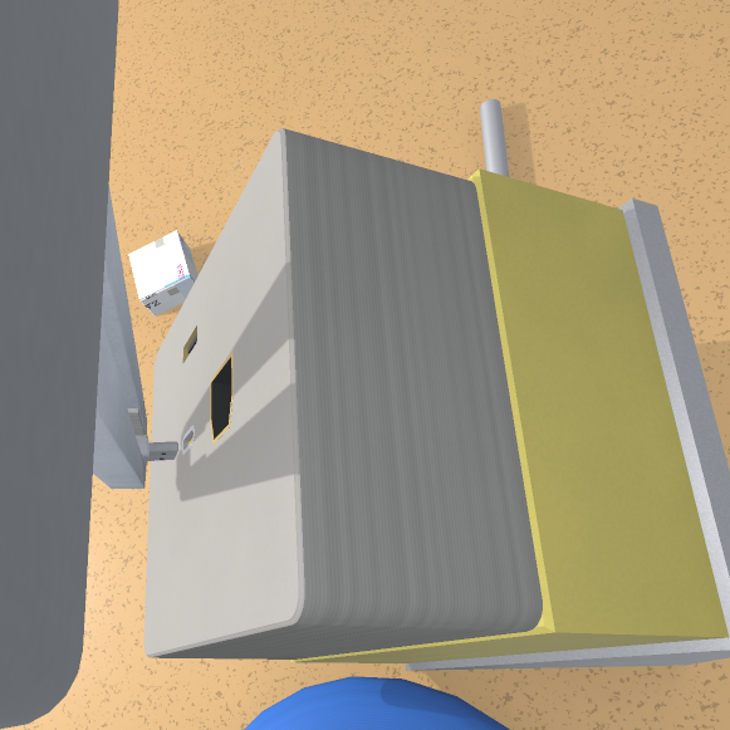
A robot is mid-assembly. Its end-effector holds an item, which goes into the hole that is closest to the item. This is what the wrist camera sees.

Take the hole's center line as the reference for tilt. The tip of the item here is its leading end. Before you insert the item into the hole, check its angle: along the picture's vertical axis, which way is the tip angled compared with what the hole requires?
Up
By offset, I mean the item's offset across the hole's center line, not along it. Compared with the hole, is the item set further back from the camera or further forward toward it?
Further back
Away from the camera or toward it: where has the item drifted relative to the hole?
Away from it
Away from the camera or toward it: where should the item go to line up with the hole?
Toward it
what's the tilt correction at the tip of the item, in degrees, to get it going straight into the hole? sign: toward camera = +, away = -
-4°
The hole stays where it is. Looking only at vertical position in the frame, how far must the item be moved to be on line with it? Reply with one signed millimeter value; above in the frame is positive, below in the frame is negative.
+3 mm
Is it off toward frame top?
No
